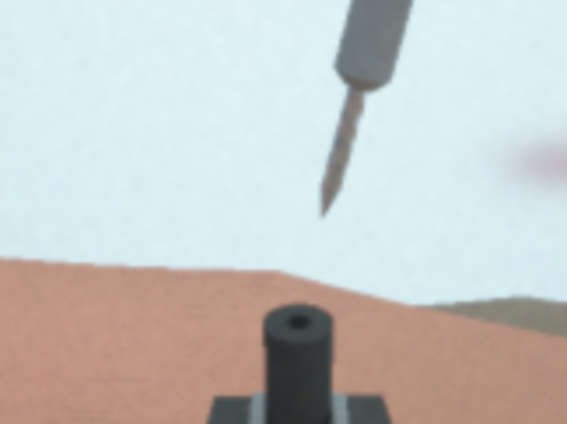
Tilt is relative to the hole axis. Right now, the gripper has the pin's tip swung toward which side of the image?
Left
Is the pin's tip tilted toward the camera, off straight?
Yes.
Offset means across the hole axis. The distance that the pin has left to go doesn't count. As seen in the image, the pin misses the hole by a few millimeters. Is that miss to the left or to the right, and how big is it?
To the right, 3 mm
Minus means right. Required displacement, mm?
3 mm
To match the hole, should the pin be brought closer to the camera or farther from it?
Closer
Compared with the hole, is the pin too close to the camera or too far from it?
Too far
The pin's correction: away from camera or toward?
Toward the camera.
